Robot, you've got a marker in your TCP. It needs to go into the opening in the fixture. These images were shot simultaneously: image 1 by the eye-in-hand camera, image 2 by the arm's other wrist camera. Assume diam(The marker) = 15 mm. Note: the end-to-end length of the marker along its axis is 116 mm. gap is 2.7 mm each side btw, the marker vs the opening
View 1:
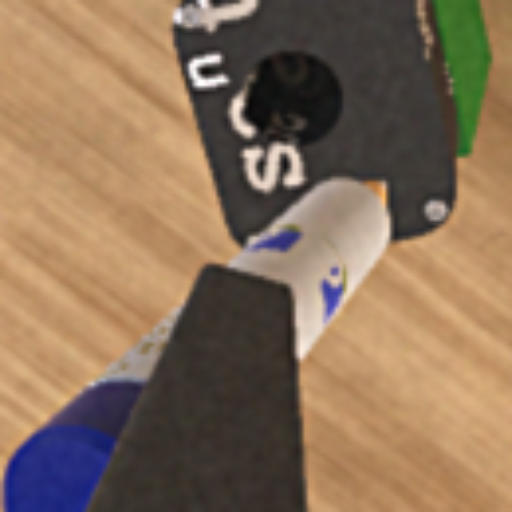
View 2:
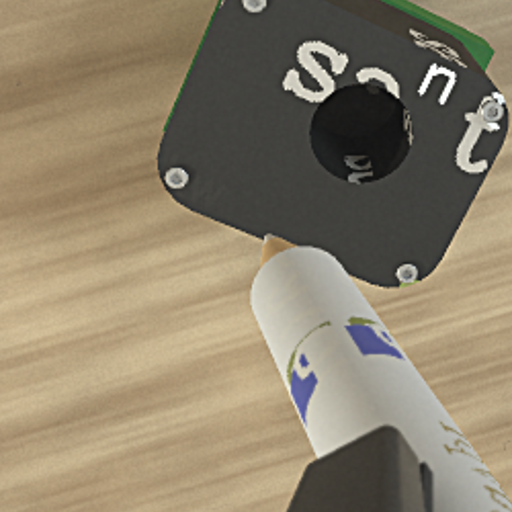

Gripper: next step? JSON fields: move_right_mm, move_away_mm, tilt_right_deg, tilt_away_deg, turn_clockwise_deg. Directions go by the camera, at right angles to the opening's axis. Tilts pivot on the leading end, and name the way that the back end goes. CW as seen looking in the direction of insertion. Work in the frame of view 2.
{"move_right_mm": 18.0, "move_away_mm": -10.3, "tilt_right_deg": -12, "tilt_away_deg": 2, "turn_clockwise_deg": 0}
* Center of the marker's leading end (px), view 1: (381, 185)
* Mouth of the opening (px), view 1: (292, 99)
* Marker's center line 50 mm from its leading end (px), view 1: (300, 271)
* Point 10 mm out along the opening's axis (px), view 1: (285, 115)
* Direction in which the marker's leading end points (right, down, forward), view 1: [0.22, -0.12, 0.97]
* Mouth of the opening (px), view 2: (361, 134)
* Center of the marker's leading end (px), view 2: (268, 237)
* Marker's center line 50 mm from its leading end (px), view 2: (339, 361)
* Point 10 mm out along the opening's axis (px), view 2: (364, 148)
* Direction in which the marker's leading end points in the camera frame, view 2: [-0.31, -0.29, 0.91]
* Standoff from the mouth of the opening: 27 mm
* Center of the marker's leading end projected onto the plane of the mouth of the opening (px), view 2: (272, 187)
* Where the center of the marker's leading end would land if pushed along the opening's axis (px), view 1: (390, 134)
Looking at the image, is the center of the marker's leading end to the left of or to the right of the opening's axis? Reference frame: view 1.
Right
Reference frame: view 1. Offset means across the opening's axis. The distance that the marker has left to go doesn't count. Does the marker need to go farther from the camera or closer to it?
Closer to the camera, by 1 mm.
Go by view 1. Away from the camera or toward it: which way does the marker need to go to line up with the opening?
toward
